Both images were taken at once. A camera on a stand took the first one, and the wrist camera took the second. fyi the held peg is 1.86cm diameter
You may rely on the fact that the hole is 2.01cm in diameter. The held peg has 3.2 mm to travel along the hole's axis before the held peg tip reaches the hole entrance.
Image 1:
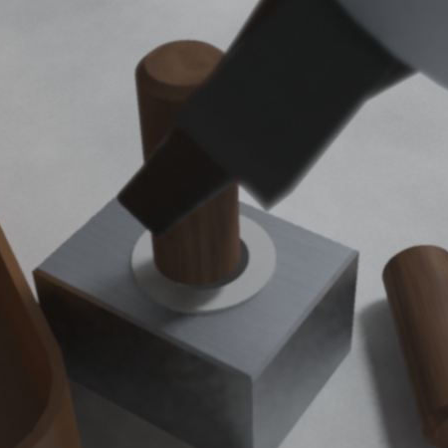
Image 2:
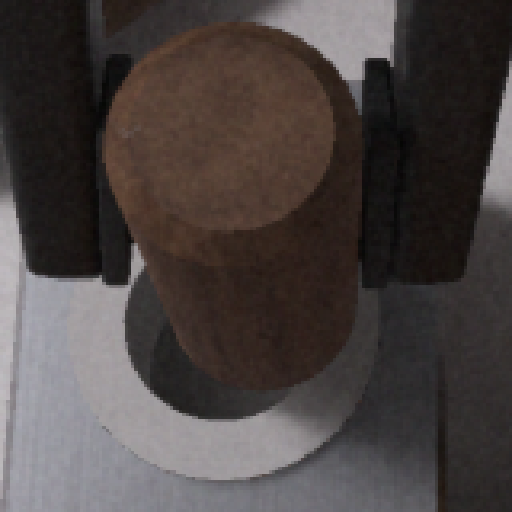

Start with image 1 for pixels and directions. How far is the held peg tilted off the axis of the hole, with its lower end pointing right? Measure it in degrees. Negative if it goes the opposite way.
0
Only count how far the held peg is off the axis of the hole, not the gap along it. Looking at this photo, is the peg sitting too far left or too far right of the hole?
It's sitting too far left.
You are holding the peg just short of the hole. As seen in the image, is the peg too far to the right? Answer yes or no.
No
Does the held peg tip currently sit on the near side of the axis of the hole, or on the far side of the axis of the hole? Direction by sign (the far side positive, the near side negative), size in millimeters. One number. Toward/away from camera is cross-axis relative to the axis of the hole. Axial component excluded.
-4.2
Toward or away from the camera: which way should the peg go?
Away from the camera
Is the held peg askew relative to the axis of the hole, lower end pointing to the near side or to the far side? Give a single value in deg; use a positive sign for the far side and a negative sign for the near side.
0
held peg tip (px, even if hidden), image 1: (197,260)
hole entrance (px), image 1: (203,256)
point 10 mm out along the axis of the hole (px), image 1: (201,223)
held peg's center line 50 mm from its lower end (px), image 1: (185,65)
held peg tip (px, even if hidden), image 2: (263,302)
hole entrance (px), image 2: (222,321)
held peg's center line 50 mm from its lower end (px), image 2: (231,135)
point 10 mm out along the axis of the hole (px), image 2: (215,298)
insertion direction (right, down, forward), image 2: [0.07, 0.32, 0.95]
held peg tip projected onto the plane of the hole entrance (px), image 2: (265,309)
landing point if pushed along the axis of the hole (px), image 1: (197,270)
